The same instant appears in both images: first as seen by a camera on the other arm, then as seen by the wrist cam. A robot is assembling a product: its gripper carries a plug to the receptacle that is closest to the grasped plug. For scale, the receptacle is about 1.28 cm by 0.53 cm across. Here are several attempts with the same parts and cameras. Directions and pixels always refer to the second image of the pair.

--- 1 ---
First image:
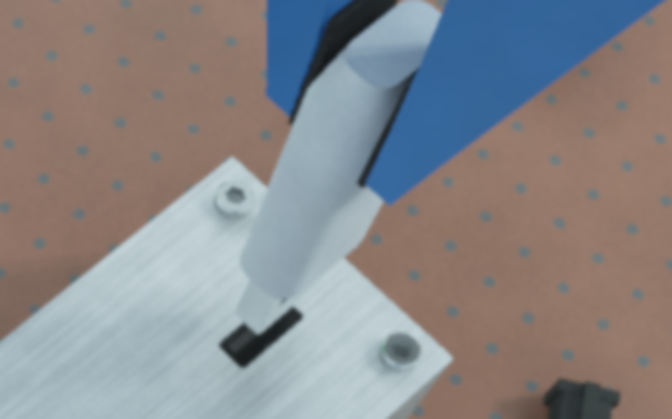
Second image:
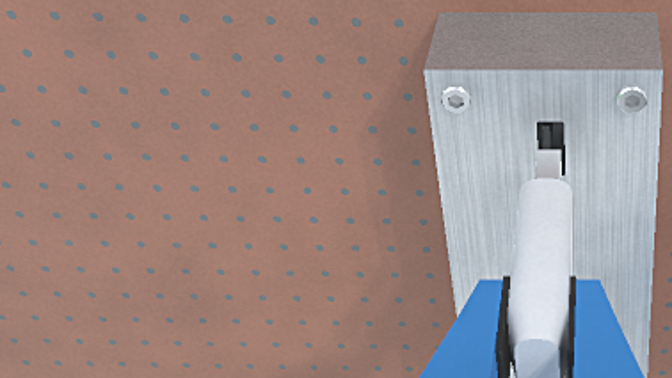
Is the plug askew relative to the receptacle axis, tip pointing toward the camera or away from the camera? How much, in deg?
0°
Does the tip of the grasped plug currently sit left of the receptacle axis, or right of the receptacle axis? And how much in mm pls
0 mm
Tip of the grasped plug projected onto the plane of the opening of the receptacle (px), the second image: (551, 149)

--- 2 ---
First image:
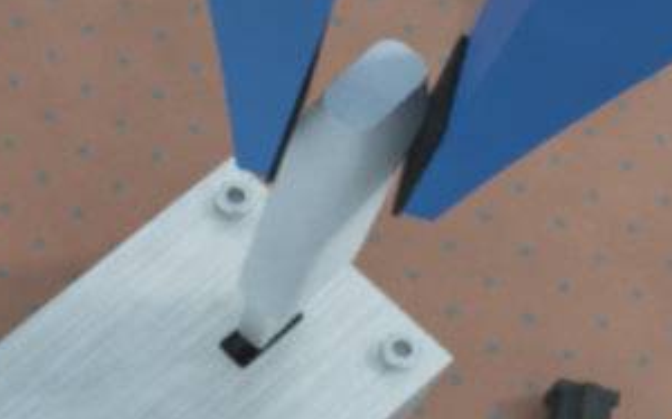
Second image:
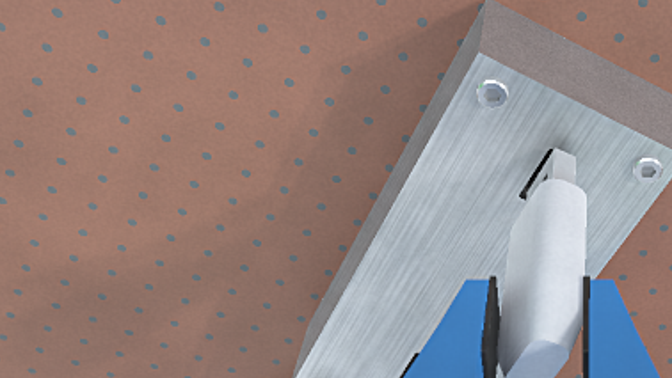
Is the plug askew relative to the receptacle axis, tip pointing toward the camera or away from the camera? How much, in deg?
Toward, 2°
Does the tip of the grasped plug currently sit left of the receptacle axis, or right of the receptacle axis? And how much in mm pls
Right, 1 mm
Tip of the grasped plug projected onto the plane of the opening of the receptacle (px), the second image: (551, 168)

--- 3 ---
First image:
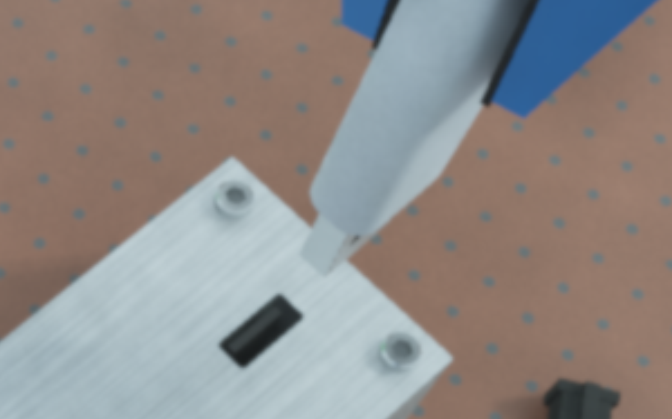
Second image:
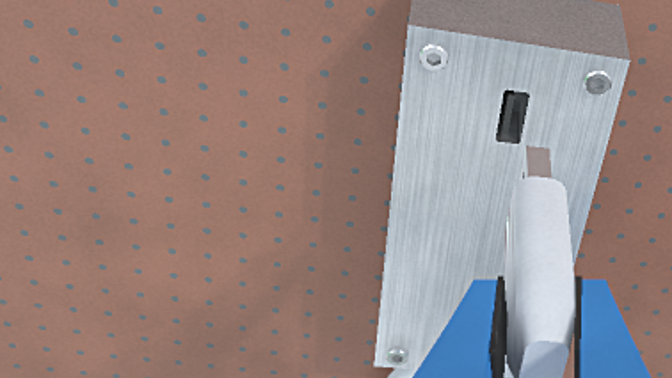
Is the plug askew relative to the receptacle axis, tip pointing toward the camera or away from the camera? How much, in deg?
0°
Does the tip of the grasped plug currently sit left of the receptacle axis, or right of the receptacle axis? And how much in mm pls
Right, 4 mm
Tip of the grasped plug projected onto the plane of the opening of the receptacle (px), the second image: (530, 105)

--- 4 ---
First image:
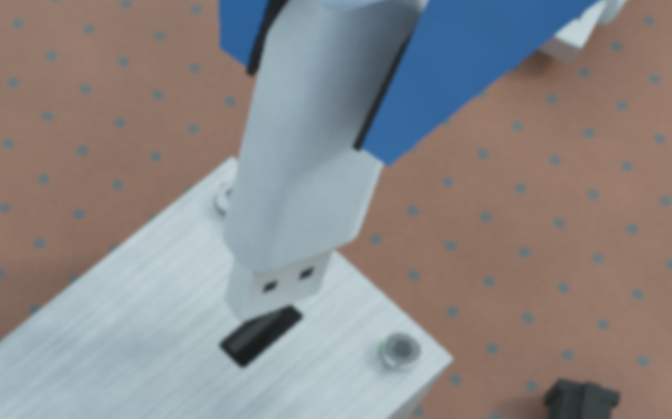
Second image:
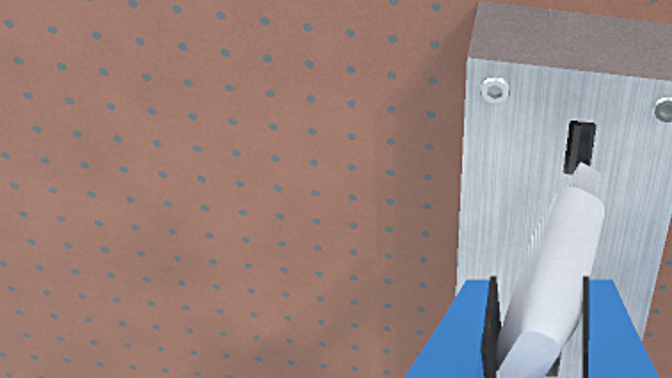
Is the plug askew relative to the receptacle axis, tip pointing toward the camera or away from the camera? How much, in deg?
Away, 5°
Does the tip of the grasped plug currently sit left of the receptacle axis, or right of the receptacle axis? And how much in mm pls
0 mm
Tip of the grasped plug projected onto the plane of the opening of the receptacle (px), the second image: (578, 157)

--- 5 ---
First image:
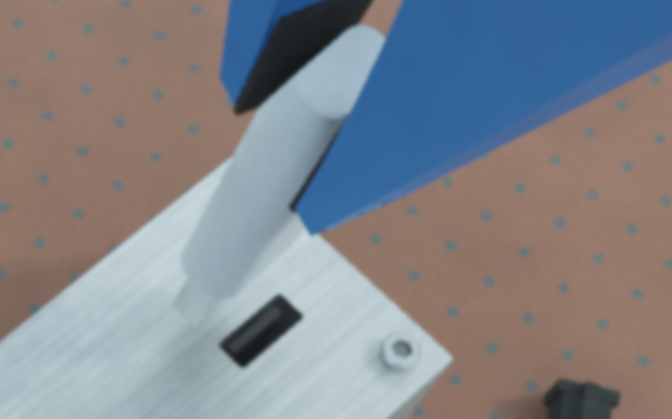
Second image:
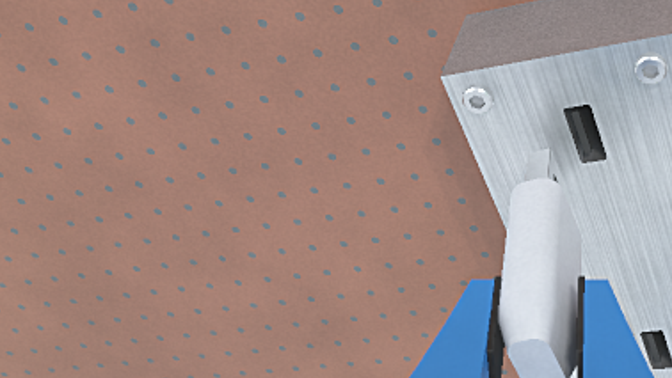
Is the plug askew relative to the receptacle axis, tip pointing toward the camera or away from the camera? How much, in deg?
Away, 3°
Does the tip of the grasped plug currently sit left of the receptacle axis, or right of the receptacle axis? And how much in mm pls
Left, 5 mm
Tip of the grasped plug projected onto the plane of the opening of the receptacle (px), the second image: (553, 157)

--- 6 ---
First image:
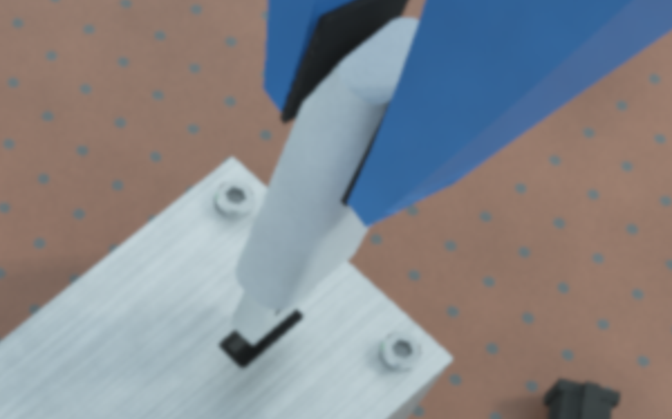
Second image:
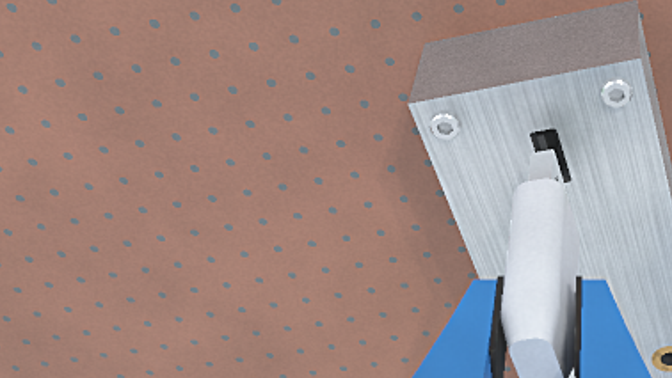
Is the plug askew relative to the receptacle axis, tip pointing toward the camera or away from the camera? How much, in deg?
0°
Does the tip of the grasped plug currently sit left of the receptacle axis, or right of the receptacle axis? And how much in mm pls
0 mm
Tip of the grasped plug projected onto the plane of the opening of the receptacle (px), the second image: (551, 158)
